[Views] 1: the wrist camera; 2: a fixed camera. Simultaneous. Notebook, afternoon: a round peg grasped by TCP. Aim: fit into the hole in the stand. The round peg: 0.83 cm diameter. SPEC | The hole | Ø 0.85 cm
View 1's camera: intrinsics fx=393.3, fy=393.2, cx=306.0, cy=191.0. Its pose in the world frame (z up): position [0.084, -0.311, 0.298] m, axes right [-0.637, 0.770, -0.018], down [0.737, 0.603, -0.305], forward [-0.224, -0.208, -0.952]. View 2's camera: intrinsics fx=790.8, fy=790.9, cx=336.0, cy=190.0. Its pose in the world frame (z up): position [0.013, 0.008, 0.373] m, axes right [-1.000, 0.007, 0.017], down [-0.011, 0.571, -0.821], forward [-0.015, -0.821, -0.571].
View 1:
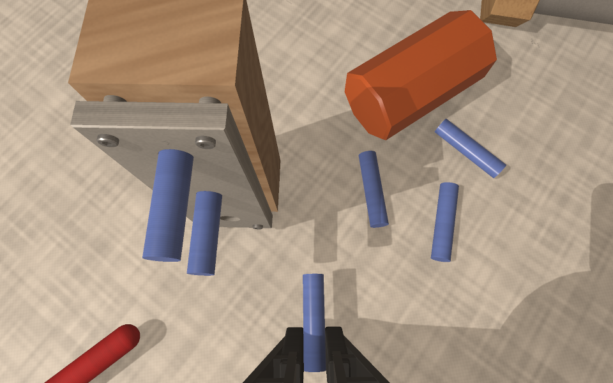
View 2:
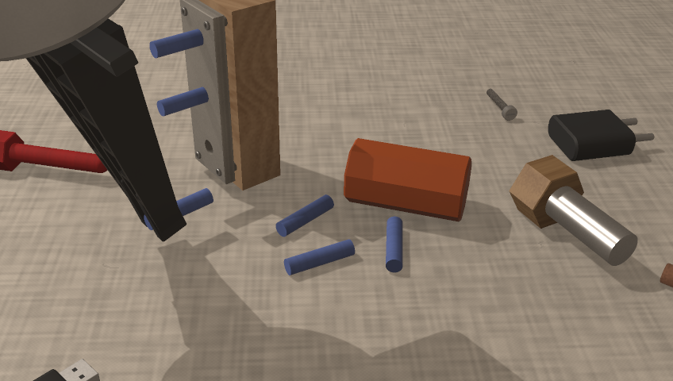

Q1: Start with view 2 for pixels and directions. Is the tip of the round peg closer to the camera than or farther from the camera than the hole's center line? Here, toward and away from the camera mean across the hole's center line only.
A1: Closer
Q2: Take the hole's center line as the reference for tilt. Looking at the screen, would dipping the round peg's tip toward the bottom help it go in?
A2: Yes
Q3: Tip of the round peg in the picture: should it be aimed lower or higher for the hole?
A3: lower
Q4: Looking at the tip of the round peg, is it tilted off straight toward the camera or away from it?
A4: Away
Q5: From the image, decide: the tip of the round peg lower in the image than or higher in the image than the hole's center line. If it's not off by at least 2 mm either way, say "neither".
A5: Lower
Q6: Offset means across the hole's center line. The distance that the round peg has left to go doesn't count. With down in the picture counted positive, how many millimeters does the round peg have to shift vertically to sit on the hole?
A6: -24 mm
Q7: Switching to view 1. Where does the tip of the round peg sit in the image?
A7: [313, 274]
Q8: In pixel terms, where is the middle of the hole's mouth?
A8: [229, 218]
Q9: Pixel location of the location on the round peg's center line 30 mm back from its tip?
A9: [314, 356]
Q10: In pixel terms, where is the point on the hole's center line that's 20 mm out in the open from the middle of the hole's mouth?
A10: [225, 268]
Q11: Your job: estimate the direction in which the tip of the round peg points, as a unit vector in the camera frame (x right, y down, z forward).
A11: [-0.01, -0.96, 0.29]
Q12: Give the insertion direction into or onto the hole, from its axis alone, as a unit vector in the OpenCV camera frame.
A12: [0.03, -0.95, 0.30]
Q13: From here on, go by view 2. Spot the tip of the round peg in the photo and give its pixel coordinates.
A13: [208, 195]
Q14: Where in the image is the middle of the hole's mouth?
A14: [208, 147]
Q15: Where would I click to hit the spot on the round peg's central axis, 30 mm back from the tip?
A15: [157, 218]
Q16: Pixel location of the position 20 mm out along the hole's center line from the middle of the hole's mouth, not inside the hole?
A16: [176, 158]
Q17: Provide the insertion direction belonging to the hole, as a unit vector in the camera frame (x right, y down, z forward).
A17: [0.78, -0.34, 0.52]
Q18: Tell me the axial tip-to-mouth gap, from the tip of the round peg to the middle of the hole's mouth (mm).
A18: 21 mm
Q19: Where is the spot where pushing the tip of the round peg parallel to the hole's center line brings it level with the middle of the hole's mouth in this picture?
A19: [243, 181]
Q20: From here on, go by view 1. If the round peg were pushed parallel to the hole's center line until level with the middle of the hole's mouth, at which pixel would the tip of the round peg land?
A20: [314, 223]
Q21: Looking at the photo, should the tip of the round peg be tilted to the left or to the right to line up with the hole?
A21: To the right.
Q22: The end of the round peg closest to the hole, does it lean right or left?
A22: It leans left.
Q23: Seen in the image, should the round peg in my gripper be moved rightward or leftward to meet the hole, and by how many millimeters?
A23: Leftward, 34 mm
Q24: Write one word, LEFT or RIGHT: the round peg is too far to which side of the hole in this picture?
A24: RIGHT
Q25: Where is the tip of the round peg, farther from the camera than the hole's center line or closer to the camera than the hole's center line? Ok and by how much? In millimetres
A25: 0 mm
